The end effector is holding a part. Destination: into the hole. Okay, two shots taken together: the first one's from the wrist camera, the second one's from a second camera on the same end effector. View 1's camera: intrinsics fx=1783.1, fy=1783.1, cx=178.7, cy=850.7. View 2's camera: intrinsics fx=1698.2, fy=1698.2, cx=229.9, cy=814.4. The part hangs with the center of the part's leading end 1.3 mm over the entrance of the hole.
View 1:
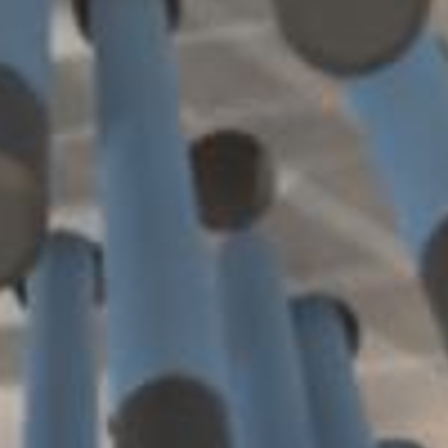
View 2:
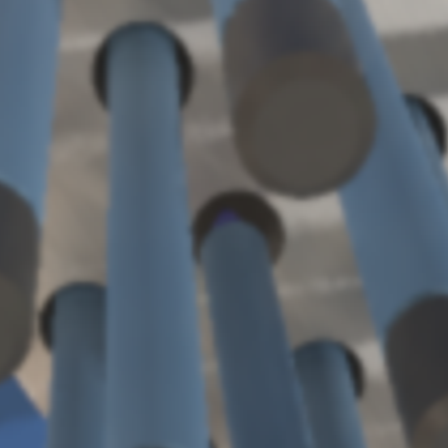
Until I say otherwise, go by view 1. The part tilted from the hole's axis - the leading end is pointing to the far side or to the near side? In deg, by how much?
Far side, 2 deg
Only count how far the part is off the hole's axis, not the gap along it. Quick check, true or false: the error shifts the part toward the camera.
False
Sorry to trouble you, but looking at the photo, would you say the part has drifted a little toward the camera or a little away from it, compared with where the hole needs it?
away
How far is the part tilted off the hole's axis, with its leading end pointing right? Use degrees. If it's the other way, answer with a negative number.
1
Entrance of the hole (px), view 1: [225, 182]
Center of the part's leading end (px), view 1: [239, 222]
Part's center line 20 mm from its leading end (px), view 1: [249, 293]
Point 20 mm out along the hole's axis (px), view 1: [240, 256]
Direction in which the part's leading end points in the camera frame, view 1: [-0.02, -0.63, 0.78]
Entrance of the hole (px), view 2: [237, 238]
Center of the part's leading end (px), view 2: [225, 209]
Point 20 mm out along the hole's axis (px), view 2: [247, 310]
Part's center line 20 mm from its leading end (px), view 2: [239, 284]
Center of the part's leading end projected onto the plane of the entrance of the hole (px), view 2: [224, 205]
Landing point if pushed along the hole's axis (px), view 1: [238, 217]
